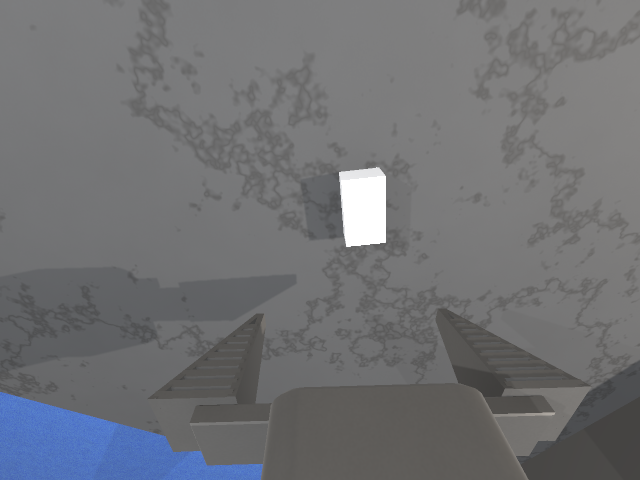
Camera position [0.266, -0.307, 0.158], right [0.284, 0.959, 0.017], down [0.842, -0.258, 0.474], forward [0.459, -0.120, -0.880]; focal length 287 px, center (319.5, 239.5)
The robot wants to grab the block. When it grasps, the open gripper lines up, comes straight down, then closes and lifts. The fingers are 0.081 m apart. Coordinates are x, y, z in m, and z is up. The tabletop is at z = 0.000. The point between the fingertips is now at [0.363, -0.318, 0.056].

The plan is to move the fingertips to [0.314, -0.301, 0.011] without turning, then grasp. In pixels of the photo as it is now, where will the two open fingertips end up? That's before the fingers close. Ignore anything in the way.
[273, 183] and [427, 179]

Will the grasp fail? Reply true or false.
false

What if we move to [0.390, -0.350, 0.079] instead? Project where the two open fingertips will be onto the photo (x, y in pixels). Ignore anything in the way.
[213, 411] and [390, 406]

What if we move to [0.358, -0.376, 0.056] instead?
[150, 338] and [316, 333]

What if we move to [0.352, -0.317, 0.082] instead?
[245, 345] and [461, 339]

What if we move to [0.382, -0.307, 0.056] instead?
[299, 341] and [462, 336]
